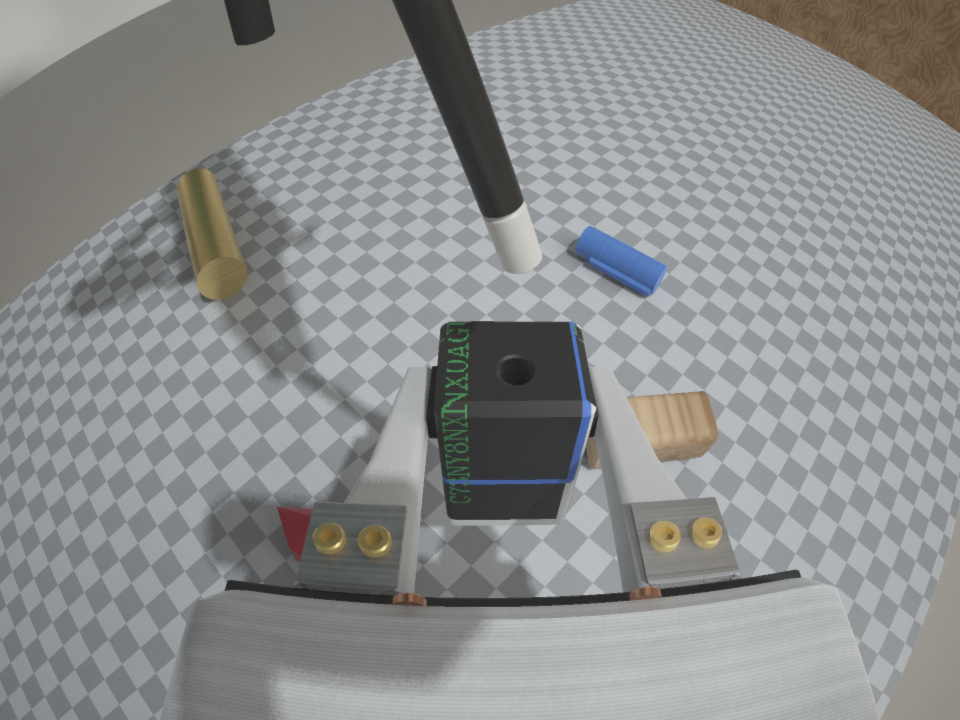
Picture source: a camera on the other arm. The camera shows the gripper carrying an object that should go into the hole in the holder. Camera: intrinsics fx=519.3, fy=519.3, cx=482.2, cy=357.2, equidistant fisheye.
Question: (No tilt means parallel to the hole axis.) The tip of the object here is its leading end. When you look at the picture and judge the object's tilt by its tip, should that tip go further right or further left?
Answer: The tip should go further left.
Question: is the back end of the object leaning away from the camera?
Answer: no
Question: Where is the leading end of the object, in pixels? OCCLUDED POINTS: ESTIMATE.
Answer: [523, 264]
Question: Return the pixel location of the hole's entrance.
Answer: [516, 369]
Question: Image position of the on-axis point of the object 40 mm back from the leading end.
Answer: [440, 44]
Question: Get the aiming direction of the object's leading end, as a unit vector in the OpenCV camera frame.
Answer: [0.32, 0.64, 0.70]
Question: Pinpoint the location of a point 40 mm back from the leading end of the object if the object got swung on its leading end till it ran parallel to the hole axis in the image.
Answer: [535, 29]
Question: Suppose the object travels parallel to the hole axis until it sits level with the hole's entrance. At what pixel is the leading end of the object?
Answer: [516, 369]
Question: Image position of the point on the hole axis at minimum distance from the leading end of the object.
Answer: [523, 264]
